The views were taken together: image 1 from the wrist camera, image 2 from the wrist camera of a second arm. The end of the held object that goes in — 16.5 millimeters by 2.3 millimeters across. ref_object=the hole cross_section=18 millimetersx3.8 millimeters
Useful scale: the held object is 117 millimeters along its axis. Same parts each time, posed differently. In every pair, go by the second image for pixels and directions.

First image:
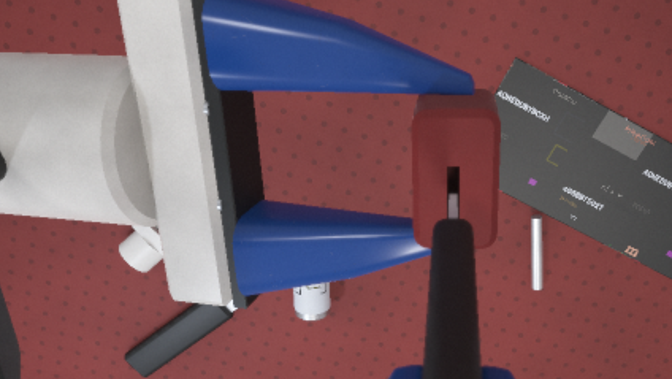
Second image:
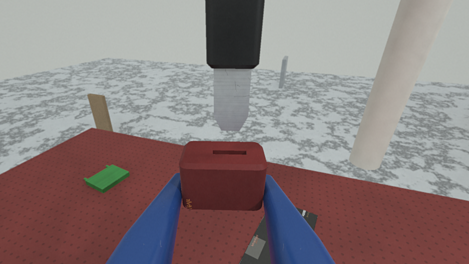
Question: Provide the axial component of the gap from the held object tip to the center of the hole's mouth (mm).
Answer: 13 mm

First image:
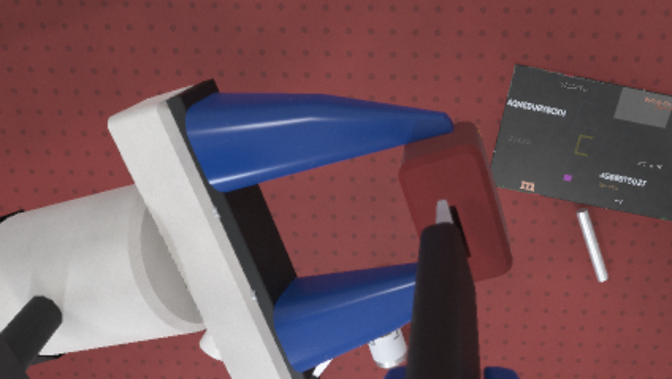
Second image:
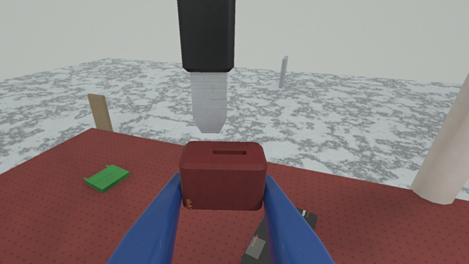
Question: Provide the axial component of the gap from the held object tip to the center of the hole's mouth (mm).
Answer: 11 mm

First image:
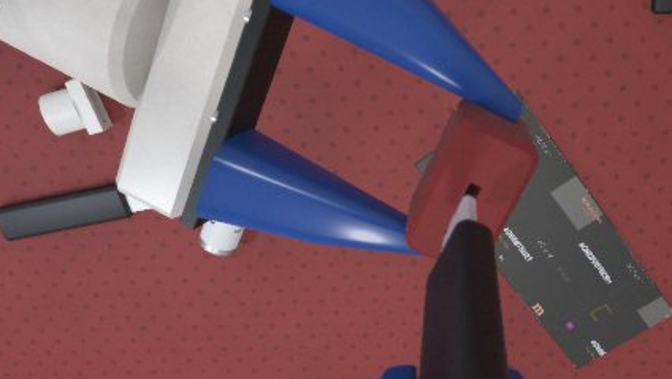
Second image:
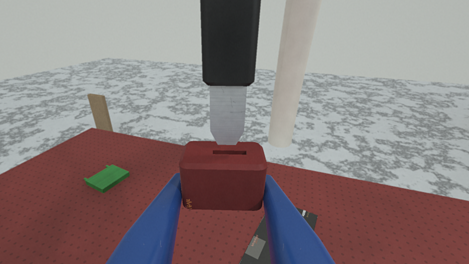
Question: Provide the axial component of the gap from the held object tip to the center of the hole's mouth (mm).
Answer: 6 mm

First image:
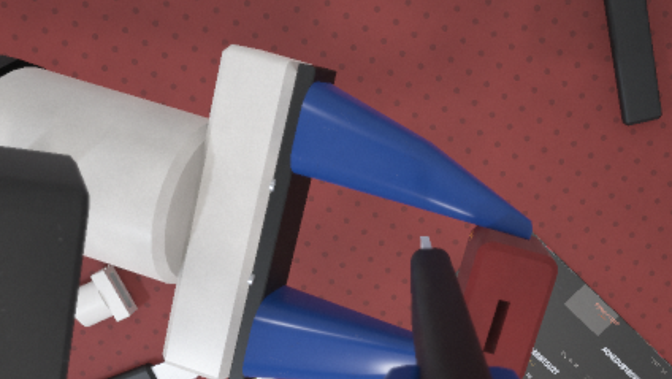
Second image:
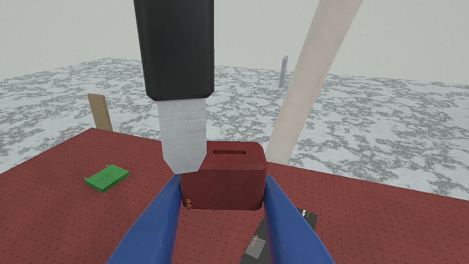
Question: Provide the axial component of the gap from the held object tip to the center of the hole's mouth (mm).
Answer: 9 mm

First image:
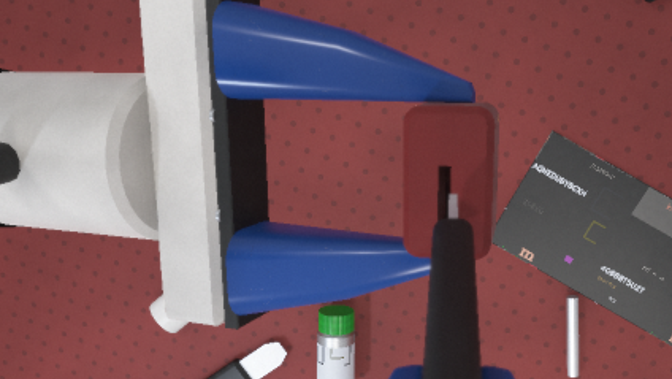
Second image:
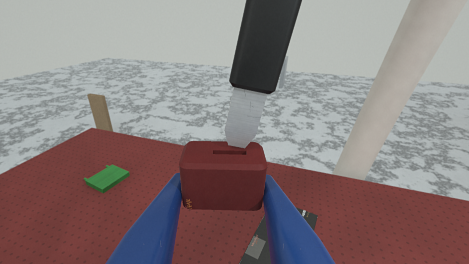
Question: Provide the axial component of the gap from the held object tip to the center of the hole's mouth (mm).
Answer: 2 mm

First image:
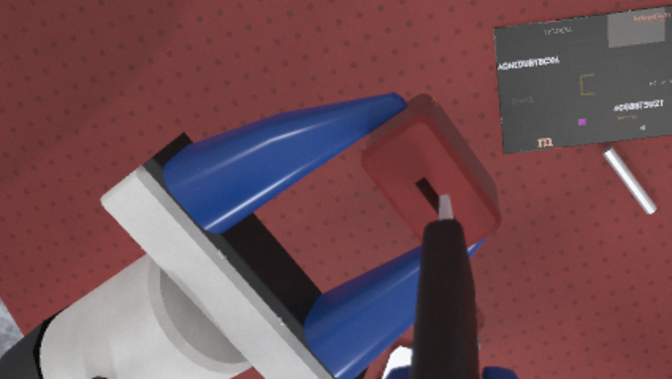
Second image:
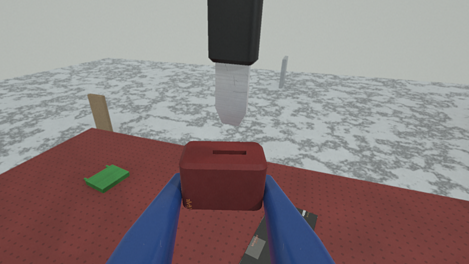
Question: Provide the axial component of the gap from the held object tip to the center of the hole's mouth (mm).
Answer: 14 mm
